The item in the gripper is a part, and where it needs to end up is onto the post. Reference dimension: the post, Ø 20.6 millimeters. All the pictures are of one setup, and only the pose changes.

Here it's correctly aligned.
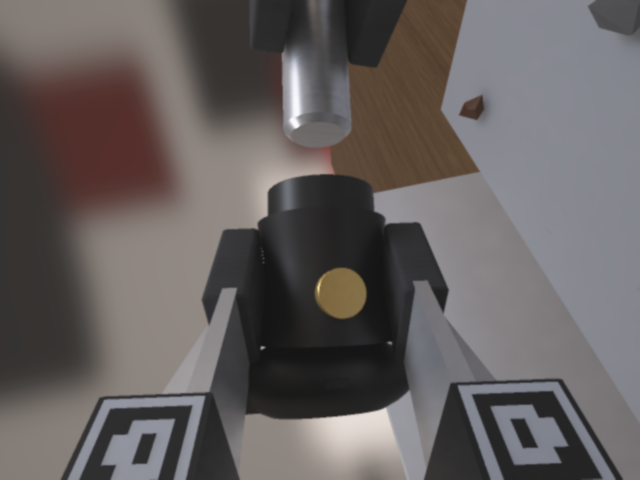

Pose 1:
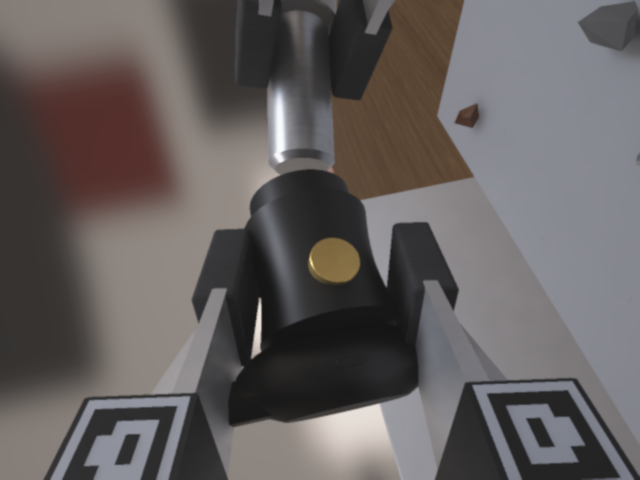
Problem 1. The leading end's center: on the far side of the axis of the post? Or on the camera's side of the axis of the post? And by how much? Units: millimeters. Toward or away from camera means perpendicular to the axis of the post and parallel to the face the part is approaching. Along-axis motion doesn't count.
far side, 1.6 mm
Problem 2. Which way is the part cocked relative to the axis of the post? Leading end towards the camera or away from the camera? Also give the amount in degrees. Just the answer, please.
away, 18.4°
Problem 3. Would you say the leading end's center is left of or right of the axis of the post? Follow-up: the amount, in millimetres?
left, 1.0 mm
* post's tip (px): (301, 168)
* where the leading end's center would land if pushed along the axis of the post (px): (298, 170)

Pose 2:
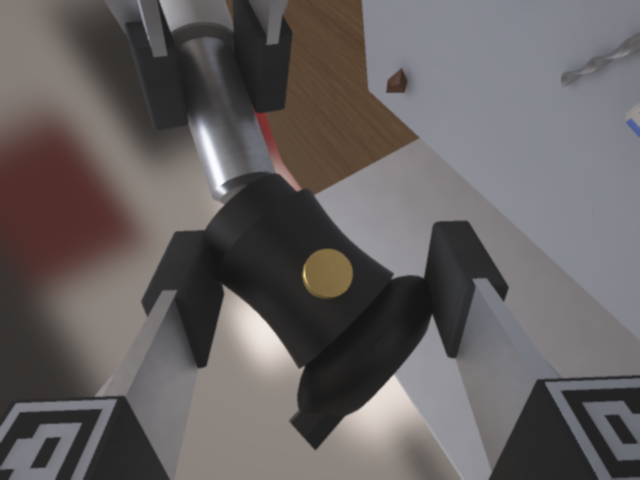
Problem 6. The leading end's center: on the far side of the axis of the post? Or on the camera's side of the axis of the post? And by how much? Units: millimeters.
camera's side, 4.1 mm
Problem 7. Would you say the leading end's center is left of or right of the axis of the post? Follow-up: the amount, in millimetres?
left, 3.0 mm
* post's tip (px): (247, 193)
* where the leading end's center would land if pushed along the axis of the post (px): (236, 192)

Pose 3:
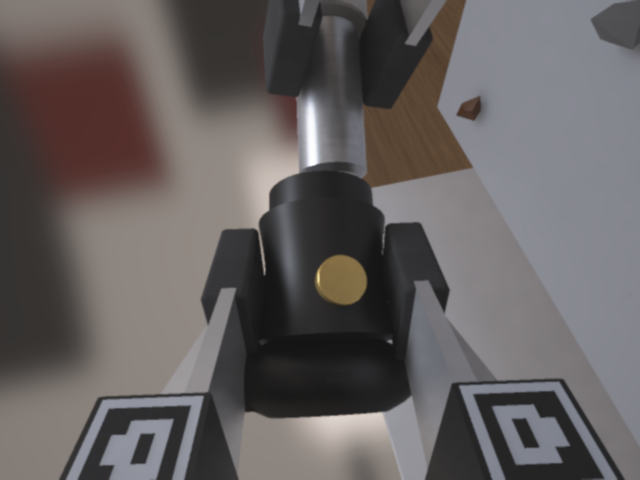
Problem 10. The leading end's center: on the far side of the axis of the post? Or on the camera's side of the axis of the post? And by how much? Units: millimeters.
camera's side, 0.4 mm
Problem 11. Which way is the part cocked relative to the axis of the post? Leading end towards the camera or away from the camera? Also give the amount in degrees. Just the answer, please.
away, 10.4°
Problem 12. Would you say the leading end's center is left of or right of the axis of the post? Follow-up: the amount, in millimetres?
left, 4.0 mm
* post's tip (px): (333, 180)
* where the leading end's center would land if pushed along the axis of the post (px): (319, 180)

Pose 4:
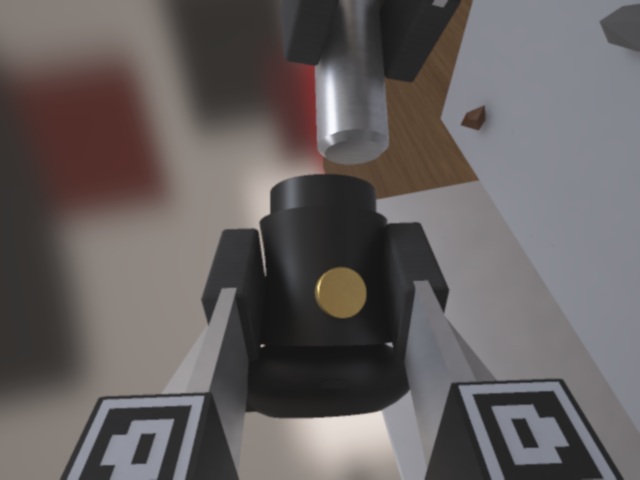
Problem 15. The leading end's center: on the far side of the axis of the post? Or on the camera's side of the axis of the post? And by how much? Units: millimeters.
far side, 4.2 mm
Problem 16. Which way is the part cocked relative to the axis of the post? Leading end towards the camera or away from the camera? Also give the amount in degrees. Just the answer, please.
away, 0.1°
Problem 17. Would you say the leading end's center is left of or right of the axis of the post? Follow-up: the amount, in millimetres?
left, 9.4 mm
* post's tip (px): (353, 152)
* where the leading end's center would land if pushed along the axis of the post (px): (321, 160)

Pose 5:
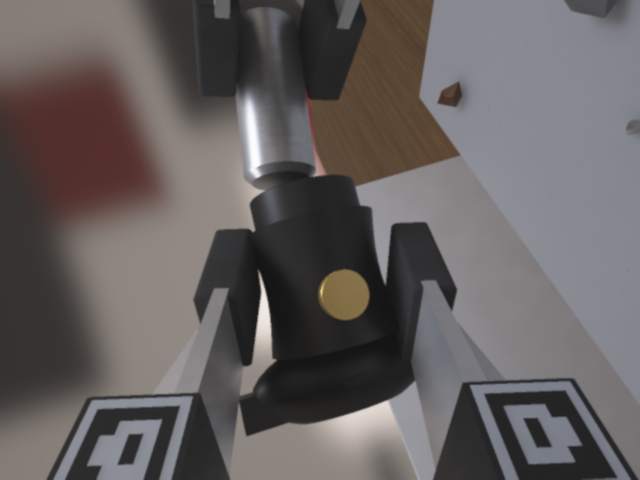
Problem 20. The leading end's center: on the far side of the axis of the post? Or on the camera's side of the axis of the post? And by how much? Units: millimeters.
far side, 2.5 mm
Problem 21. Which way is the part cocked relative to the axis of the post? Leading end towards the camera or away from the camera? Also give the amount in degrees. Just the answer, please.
towards, 2.0°
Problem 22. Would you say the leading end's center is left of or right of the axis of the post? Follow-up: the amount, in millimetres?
right, 5.5 mm
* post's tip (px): (281, 181)
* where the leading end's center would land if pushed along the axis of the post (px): (300, 182)

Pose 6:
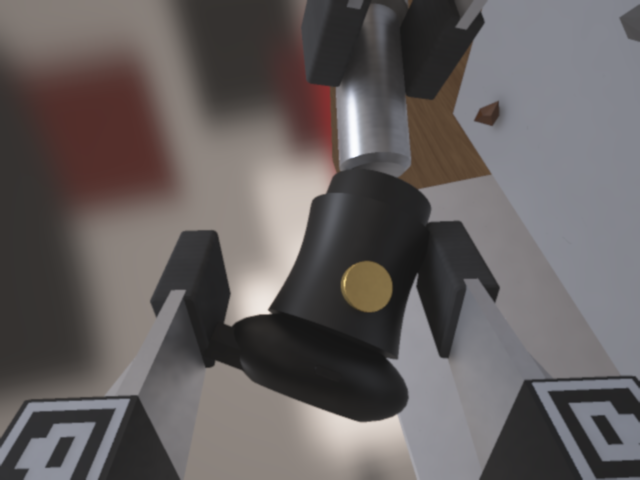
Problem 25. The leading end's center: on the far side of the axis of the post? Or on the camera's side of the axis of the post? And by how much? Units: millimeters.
far side, 4.3 mm
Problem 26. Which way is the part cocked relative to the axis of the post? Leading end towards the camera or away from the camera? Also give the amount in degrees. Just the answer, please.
away, 10.0°
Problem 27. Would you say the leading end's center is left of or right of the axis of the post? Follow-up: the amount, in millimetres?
right, 0.8 mm
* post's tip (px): (375, 173)
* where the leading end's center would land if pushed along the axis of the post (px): (378, 177)

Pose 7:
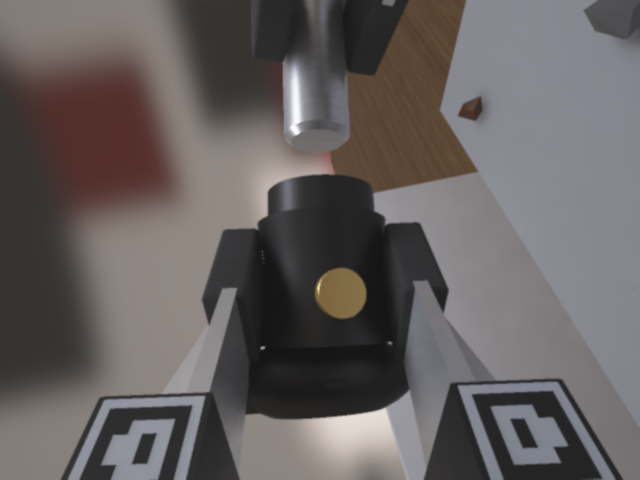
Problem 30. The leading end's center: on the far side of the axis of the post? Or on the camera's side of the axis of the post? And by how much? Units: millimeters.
camera's side, 4.4 mm
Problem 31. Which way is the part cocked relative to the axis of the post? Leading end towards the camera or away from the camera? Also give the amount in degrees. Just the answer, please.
0.0°
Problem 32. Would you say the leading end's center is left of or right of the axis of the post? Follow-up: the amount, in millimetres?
right, 0.2 mm
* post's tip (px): (317, 141)
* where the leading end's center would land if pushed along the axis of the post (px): (317, 135)
